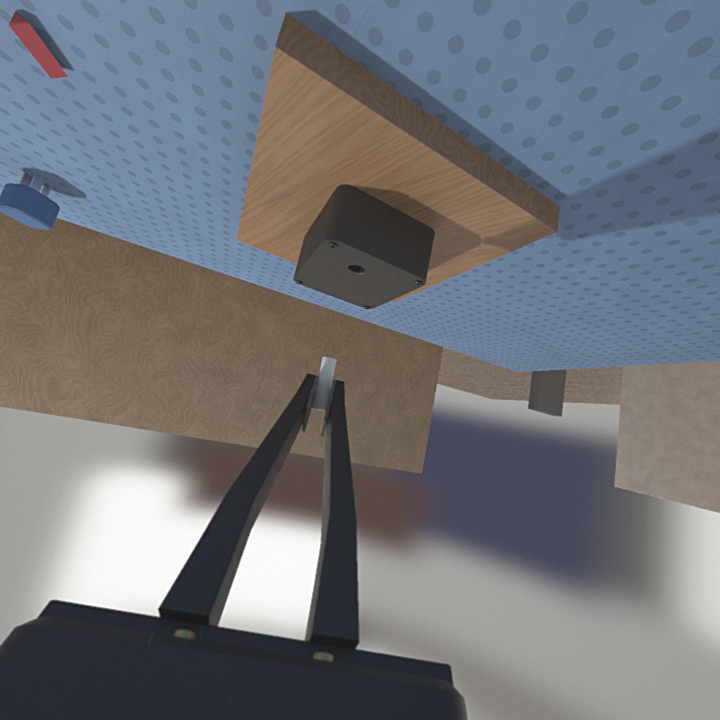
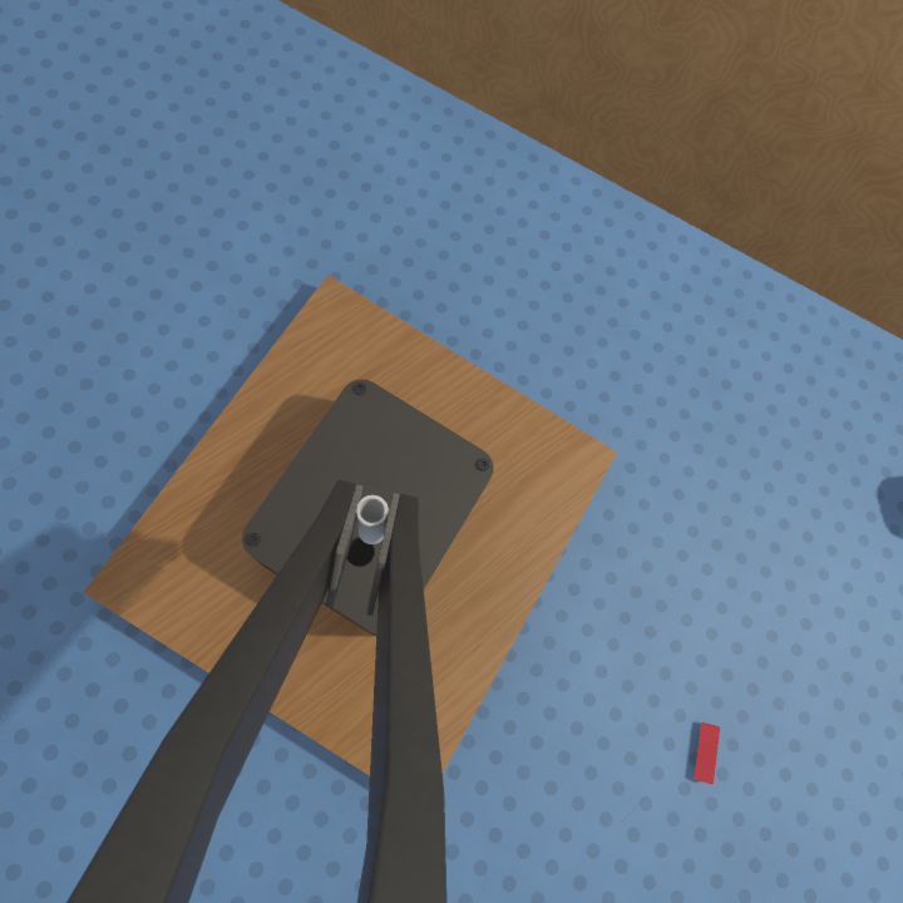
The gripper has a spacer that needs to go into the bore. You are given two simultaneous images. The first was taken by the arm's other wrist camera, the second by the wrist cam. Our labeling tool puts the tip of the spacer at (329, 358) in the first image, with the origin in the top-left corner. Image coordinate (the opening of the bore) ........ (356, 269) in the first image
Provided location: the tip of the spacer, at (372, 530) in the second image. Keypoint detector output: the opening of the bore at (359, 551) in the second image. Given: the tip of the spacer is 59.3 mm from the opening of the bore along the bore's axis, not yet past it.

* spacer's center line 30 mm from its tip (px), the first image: (319, 408)
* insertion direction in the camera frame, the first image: [0.21, -0.96, 0.17]
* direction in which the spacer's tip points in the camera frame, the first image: [0.19, -0.97, 0.16]
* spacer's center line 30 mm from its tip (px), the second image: (372, 510)
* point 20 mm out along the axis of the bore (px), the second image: (359, 544)
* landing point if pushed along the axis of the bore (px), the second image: (369, 555)
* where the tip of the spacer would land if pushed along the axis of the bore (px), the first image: (350, 267)
